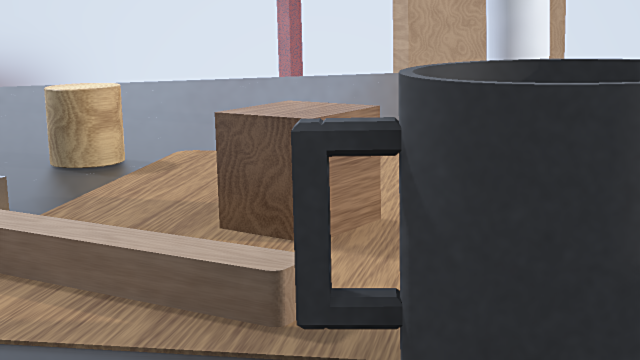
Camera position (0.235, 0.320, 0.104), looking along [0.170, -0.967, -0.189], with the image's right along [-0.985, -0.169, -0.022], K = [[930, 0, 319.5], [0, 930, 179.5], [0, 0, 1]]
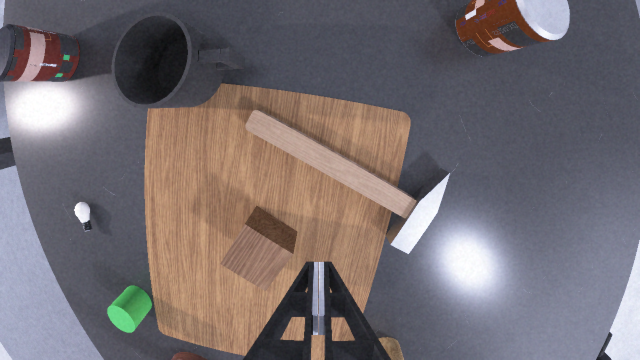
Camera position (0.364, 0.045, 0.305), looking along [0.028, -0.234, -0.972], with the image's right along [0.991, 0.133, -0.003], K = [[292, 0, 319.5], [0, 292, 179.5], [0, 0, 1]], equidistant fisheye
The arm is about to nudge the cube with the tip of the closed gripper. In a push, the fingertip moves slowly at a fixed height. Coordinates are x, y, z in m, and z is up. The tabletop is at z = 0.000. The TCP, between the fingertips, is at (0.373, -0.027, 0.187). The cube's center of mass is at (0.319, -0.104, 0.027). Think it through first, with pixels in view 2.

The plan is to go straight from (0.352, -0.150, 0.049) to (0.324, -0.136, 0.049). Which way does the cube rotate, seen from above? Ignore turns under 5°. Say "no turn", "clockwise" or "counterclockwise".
Center of mass: (260, 247)
Path: (285, 297) to (260, 283)
Looking along the push, its line passes 0.027 m left of the center of mass.
Pushing on the left turns it clockwise.
Answer: clockwise
